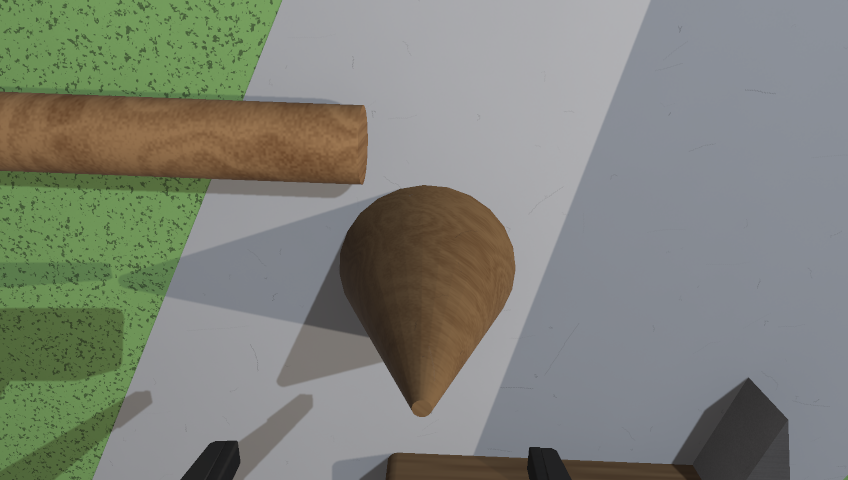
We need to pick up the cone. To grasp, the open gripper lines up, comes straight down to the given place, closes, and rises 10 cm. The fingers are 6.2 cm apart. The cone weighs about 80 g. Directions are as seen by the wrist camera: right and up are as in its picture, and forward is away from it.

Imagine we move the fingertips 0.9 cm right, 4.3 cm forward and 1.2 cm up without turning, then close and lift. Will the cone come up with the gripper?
Yes.

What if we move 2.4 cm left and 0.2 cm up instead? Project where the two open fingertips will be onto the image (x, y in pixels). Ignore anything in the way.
[129, 442] and [416, 448]
